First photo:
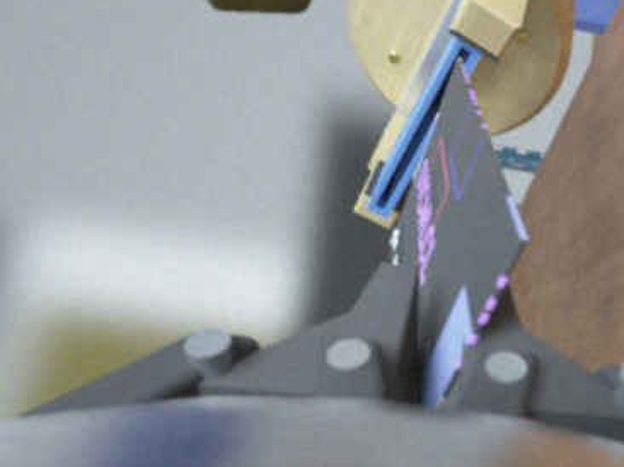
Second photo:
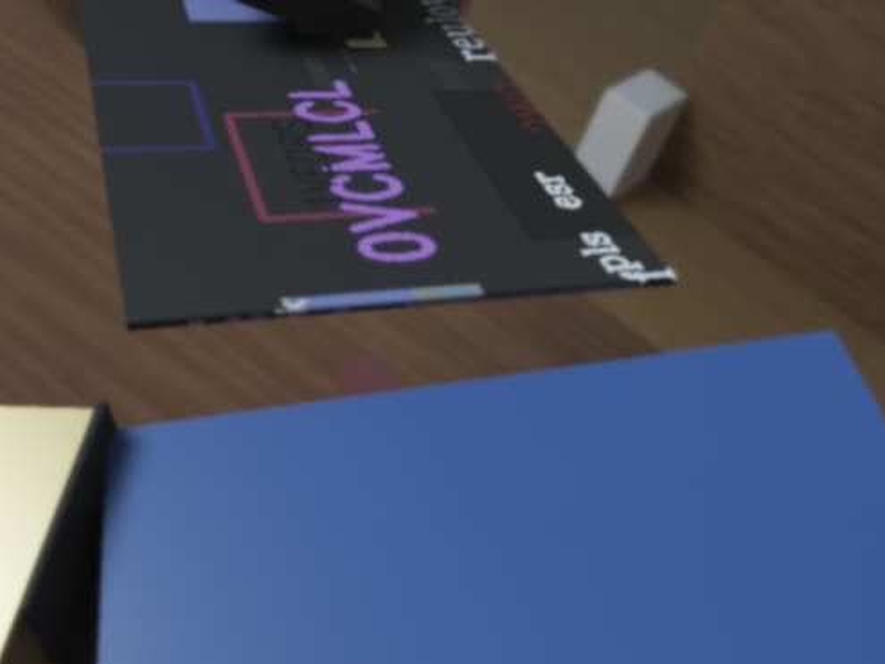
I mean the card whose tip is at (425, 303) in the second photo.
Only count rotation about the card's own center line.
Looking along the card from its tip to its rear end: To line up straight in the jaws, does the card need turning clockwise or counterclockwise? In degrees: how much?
17 degrees clockwise
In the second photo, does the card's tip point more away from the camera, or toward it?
Toward
